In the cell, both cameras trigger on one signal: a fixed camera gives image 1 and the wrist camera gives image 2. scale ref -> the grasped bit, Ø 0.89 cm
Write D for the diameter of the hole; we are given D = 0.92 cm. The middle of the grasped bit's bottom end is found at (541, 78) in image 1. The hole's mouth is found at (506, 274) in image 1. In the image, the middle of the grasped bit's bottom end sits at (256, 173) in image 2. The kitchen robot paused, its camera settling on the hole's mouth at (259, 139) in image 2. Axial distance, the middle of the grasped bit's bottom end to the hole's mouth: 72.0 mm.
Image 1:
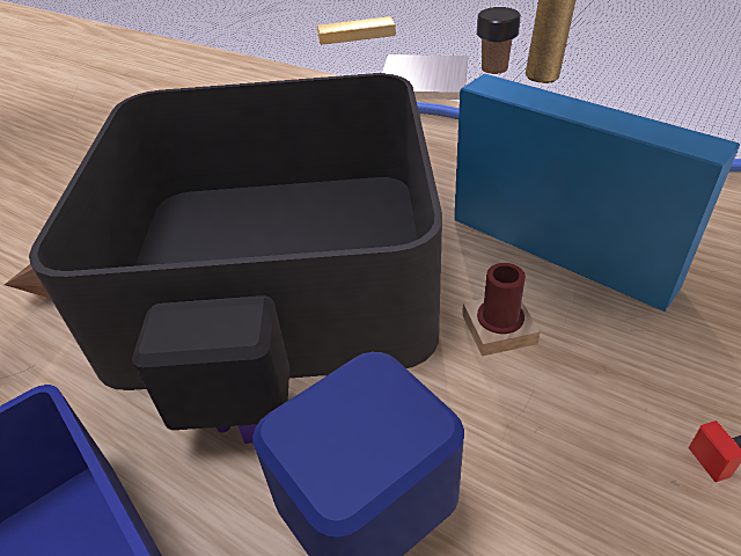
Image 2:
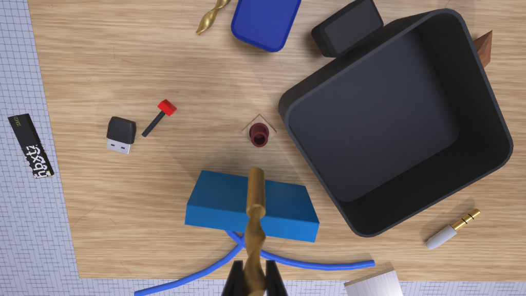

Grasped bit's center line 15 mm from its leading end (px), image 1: (553, 18)
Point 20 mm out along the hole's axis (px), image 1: (511, 229)
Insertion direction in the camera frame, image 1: [0.06, 0.73, 0.68]
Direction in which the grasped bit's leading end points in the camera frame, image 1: [-0.03, 0.81, 0.59]
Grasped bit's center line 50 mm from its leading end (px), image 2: (255, 236)
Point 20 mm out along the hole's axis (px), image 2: (260, 146)
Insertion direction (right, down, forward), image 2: [-0.03, -0.30, 0.95]
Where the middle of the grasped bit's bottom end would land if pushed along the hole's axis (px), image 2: (255, 138)
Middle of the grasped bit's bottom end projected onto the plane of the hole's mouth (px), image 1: (513, 278)
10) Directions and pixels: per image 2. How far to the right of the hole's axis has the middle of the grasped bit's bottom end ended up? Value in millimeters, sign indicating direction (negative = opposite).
-3
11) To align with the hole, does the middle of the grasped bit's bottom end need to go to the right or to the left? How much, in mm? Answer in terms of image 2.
Right, 3 mm
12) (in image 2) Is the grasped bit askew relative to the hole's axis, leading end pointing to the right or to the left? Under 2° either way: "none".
none
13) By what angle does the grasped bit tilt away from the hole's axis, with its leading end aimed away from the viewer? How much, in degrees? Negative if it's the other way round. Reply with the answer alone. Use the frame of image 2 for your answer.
-8
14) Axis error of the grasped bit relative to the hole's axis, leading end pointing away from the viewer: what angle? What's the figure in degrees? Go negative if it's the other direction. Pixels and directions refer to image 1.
-8
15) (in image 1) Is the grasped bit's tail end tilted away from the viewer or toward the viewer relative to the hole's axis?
Away
